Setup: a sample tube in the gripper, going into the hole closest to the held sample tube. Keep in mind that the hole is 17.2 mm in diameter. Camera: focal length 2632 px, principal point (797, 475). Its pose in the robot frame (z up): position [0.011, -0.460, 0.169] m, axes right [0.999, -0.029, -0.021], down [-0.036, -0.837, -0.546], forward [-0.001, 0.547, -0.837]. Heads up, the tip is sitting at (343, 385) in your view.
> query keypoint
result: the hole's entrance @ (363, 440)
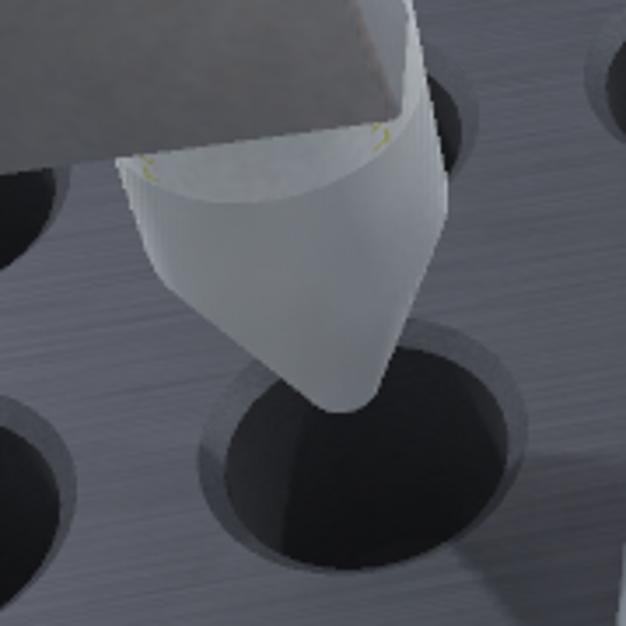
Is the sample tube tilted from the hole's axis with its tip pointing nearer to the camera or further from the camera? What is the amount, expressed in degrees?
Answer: 0°

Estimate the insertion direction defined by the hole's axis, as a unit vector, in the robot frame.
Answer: [0.01, -0.08, -1.00]

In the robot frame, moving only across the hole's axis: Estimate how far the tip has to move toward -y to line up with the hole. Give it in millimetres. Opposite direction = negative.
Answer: 0.0

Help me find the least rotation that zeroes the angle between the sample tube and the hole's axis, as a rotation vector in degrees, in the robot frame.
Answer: [0, 0, 0]
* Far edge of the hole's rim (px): (335, 338)
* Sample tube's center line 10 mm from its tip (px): (312, 270)
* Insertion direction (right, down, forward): [0.04, 0.61, 0.79]
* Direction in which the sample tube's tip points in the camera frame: [0.04, 0.61, 0.79]
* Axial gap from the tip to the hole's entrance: 5.2 mm
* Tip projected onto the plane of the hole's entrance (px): (358, 440)
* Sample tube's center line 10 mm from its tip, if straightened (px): (312, 270)
